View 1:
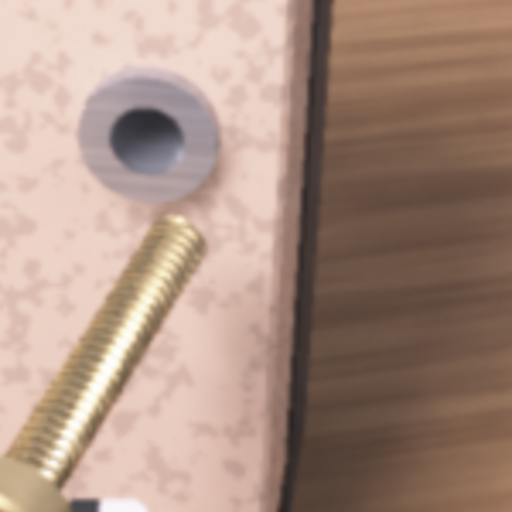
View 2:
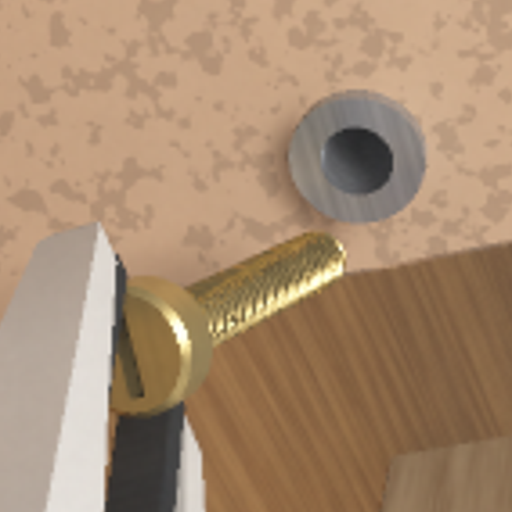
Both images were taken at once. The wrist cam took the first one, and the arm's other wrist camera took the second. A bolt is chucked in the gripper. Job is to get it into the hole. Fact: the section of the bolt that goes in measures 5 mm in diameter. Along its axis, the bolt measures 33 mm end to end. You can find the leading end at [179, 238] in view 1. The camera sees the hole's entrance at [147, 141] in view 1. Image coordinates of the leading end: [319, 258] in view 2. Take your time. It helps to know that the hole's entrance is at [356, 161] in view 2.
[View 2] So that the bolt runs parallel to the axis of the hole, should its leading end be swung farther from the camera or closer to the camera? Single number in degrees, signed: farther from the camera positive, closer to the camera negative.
-7

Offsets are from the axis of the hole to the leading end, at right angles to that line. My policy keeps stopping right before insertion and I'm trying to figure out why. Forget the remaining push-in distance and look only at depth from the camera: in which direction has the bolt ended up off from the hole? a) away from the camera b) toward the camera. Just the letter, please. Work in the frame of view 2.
a

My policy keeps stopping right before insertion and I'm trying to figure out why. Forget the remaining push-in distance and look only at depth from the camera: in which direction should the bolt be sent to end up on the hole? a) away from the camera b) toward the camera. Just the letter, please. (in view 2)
b

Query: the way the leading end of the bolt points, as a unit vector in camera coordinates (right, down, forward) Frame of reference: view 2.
[0.41, -0.20, 0.89]

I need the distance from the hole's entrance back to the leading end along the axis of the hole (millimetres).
10

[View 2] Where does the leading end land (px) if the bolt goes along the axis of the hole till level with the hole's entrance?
[334, 211]

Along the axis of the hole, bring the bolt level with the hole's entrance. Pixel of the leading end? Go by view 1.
[195, 179]
